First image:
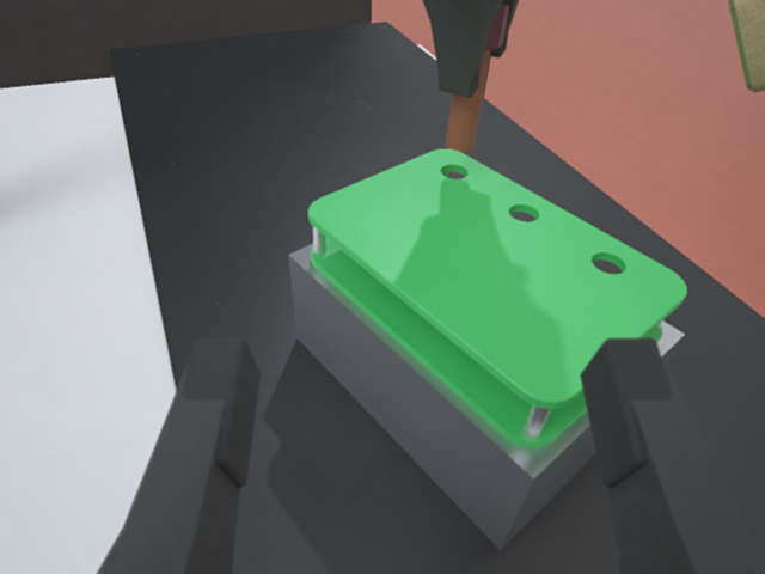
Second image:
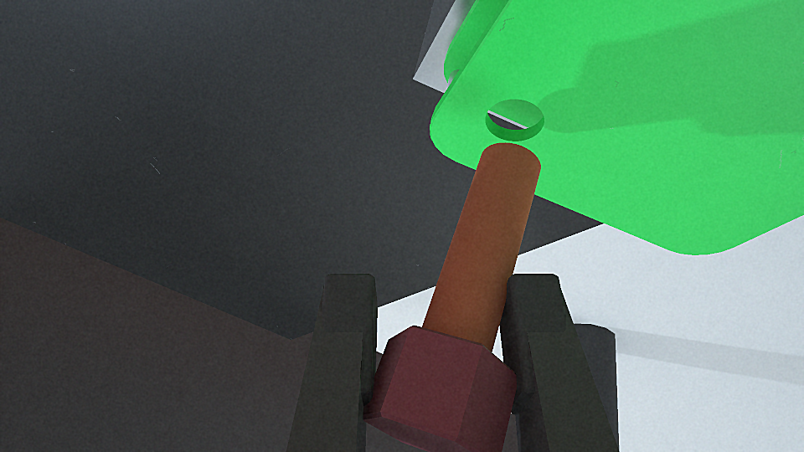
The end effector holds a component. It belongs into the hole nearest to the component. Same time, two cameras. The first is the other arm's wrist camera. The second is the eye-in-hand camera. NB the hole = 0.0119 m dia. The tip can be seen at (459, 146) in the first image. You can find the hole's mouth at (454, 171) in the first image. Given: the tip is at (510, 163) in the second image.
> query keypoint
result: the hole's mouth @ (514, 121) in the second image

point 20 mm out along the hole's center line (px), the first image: (460, 128)
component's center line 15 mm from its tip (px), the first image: (465, 109)
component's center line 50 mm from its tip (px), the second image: (430, 424)
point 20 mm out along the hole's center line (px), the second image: (506, 198)
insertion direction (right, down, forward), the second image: [0.19, -0.82, 0.53]
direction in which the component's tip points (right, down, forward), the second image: [0.33, -0.81, 0.48]
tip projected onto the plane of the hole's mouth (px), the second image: (515, 118)
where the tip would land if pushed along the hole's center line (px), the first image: (455, 172)
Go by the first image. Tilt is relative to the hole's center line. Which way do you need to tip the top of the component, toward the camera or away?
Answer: toward
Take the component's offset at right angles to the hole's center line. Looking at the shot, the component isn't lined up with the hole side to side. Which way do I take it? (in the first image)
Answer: Left
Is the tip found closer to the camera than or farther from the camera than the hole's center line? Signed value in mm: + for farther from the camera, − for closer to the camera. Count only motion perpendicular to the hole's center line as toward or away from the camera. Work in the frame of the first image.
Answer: -0.2
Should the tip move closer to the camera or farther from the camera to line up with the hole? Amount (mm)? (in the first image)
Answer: farther, 0.2 mm
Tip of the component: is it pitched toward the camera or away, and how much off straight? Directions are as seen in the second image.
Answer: Toward, 2°
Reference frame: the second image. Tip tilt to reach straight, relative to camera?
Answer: 2° away from the camera.
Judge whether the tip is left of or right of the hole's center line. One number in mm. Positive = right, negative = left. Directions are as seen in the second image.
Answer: 0.1
